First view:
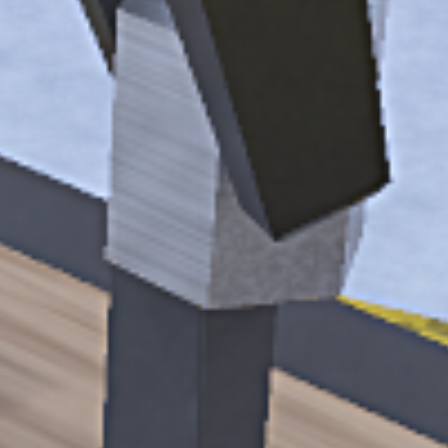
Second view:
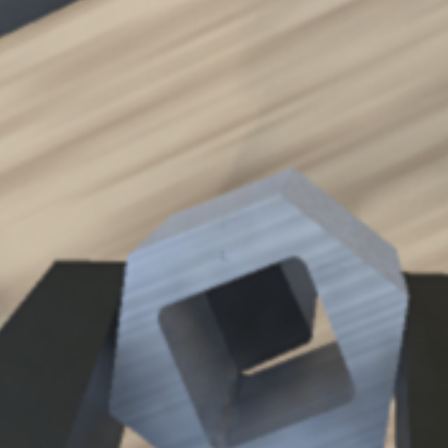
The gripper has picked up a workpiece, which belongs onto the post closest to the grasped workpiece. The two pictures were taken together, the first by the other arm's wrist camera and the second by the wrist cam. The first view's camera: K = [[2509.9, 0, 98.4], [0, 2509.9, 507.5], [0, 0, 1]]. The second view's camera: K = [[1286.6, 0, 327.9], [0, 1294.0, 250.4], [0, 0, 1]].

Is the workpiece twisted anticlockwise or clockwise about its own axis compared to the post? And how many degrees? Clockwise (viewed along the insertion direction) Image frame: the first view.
clockwise, 3°
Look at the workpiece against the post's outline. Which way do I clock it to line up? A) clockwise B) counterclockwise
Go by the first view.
B
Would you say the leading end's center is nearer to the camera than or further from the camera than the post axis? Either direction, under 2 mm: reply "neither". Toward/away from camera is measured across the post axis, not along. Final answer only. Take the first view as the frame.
nearer
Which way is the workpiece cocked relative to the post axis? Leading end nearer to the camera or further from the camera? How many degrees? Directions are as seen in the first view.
0°
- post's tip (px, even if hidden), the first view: (197,254)
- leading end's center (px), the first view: (235,249)
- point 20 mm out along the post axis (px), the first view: (209,66)
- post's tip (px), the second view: (234,310)
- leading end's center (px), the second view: (275,296)
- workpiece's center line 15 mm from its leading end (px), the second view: (265,326)
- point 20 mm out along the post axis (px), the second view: (214,355)
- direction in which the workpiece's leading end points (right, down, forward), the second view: [0.02, -0.15, 0.99]
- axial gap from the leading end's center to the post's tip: 2 mm
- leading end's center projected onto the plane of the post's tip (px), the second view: (276,292)
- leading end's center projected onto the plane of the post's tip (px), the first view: (234,270)
